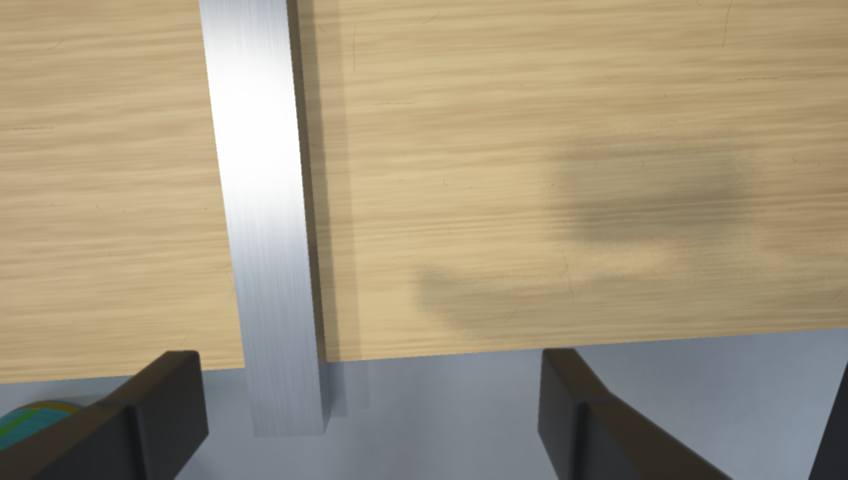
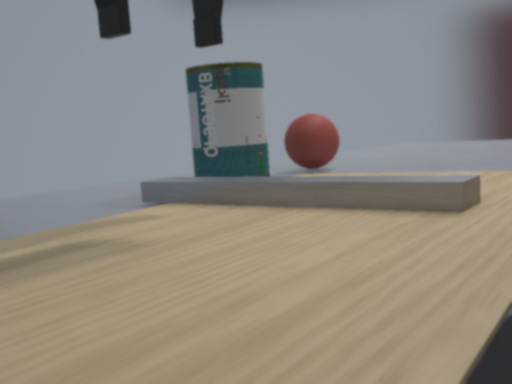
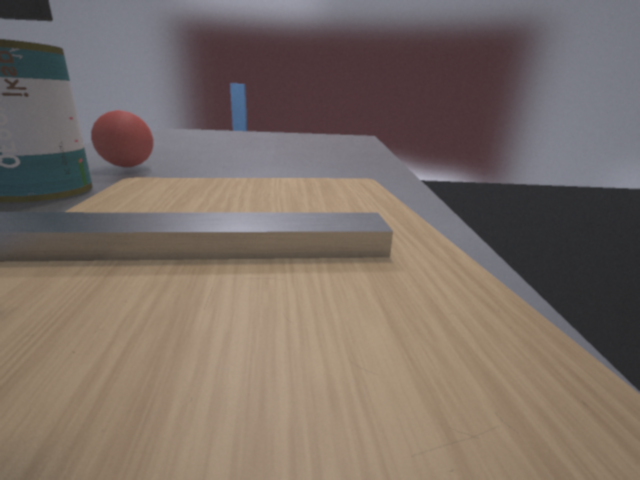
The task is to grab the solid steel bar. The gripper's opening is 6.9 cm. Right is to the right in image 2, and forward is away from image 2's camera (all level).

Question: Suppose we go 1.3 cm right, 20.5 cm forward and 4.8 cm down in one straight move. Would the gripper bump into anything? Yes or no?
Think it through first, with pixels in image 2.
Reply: Path of the gripper's tip: (166, 41) to (217, 121)
Height above the table: 10.6 cm to 5.8 cm
After 13.0 cm, a finger hits the can at (226, 62).
Answer: Yes
